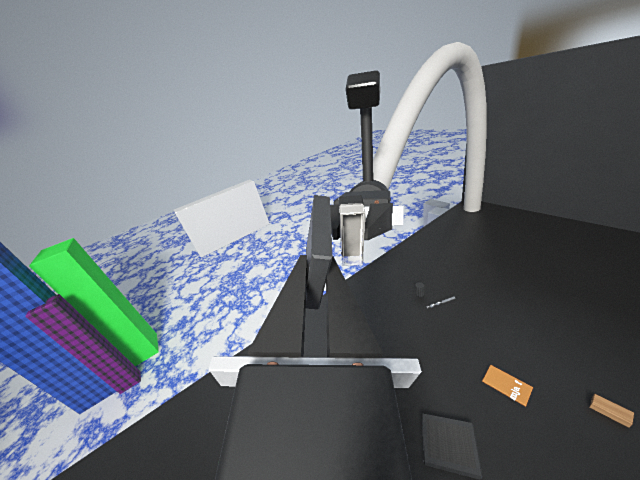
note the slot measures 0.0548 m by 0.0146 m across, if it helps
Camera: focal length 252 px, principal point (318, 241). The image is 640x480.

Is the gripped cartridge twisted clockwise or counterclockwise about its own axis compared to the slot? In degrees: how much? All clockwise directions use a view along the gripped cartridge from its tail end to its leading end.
Clockwise, 13 degrees
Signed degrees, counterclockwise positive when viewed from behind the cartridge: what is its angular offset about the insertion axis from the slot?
-13
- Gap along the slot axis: 0.5 mm
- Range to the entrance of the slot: 20.6 cm
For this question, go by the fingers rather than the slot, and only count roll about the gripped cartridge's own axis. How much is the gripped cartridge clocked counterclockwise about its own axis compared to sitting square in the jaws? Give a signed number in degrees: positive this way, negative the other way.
-7
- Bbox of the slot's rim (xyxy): [343, 214, 362, 264]
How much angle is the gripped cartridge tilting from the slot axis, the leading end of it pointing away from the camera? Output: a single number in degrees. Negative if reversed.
0
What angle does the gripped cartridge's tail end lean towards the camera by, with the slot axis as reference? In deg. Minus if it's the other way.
0
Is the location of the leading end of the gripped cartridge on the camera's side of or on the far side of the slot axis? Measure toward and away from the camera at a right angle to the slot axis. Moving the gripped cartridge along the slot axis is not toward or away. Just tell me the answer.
Camera's side
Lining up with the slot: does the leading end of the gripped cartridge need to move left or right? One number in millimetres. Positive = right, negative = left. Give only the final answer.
26.9
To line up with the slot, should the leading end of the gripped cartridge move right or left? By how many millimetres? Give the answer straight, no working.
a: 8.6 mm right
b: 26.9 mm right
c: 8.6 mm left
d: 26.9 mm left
b
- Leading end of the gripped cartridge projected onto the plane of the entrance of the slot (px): (316, 222)
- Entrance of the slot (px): (352, 241)
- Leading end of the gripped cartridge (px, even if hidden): (316, 223)
